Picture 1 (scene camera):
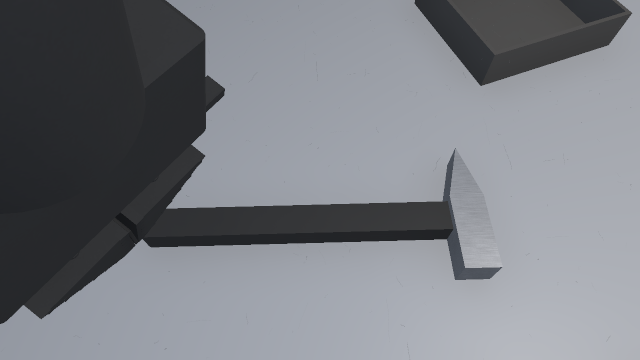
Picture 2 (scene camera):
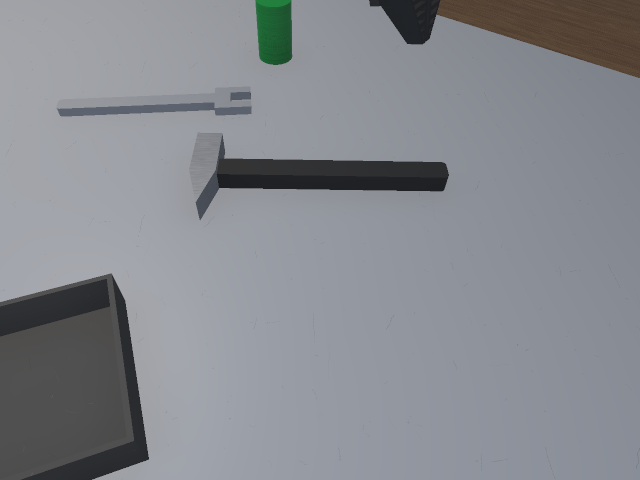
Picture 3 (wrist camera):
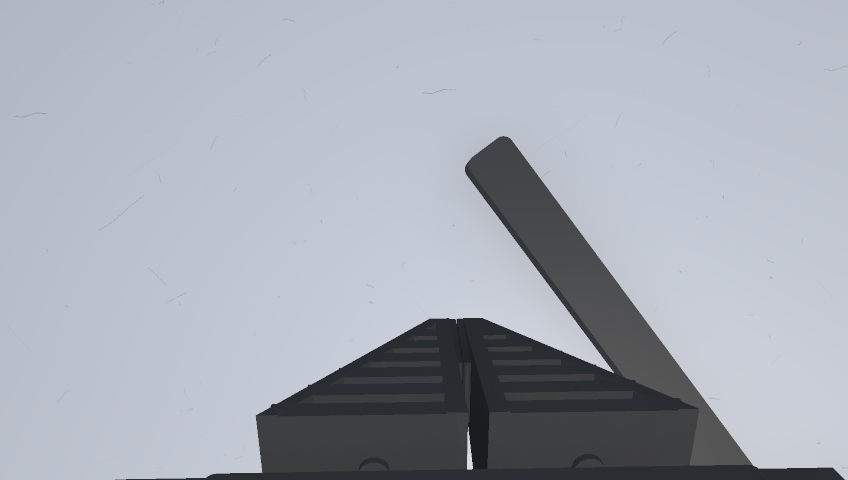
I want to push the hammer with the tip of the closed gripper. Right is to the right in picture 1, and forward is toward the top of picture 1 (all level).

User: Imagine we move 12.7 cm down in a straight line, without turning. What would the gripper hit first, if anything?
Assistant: The table
